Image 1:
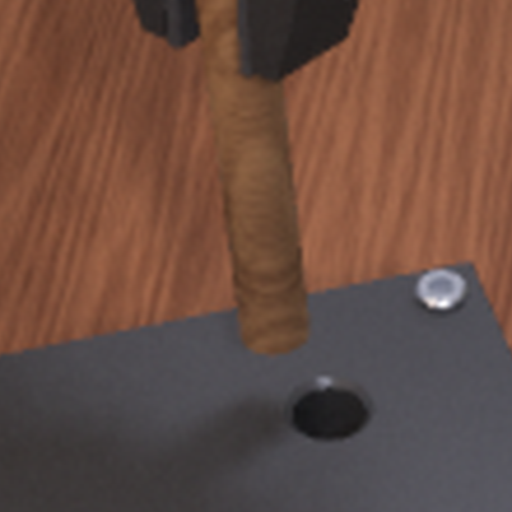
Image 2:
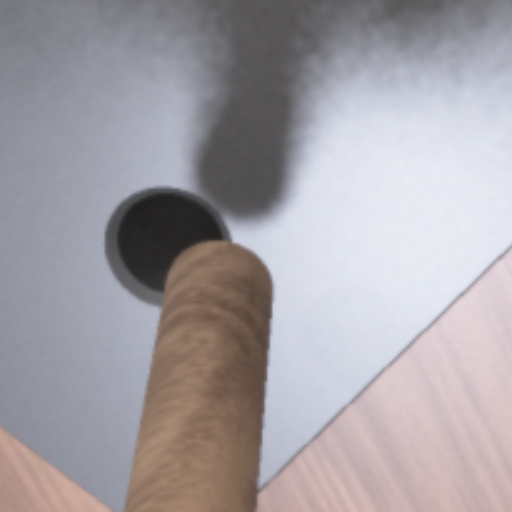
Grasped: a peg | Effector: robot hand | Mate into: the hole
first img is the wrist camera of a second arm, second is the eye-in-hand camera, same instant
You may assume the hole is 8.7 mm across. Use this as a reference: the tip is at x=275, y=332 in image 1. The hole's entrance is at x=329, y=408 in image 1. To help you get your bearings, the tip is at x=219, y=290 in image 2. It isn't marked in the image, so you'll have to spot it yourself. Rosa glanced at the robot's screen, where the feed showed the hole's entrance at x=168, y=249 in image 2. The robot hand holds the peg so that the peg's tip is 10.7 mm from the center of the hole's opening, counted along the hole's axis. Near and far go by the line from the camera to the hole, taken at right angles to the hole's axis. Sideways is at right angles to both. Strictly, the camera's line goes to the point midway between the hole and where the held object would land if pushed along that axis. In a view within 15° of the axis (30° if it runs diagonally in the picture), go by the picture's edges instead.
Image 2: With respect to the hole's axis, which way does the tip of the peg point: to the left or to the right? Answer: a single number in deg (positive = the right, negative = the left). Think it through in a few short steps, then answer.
Tip at x=219, y=290
20 mm back along its center line: x=200, y=436
If it were straight, that would be at x=173, y=427
The difference has a component of 28.4 px to the right
At about 15.62 px/mm, that's 28.4 / 15.62 = 1.8 mm
Its back end leans asin(1.8 / 20) = 5° that way, so its tip points to the left
Answer: -5

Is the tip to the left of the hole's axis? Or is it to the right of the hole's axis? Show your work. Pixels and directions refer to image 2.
Tip at x=219, y=290, hole at x=168, y=249
Gap along the axis ≈ 10.7 mm
Pushed straight in, it lands at x=240, y=230
Its miss has a component of 60.0 px to the right
Scale that way ≈ 12.75 px/mm
Offset = 60.0 / 12.75 = 4.7 mm
Answer: Right

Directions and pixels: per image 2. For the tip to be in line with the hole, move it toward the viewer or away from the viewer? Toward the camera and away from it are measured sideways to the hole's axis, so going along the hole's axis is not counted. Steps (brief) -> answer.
Image 2: tip at x=219, y=290, hole at x=168, y=249
Image 1: tip at x=275, y=332, hole at x=329, y=408
Let g be the gap along the axis, d the offset away from image 2's camera, and s the offset to the right in image 2
s ≈ 4.7 mm
In image 2 it looks 1.2 mm out along the axis: 0.45 g + 0.89 d - 0.03 s = 1.2
In image 1 it looks 8.8 mm out along the axis: 0.7 g + 0.39 d + 0.6 s = 8.8
Solving: g = 10.7 mm, d = -3.9 mm
Answer: Away
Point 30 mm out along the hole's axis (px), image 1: x=322, y=213
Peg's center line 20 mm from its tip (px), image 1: x=258, y=190
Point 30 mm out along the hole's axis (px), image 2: x=90, y=442
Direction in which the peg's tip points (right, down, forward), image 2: [0.03, -0.60, 0.80]
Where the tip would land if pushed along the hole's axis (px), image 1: x=279, y=398
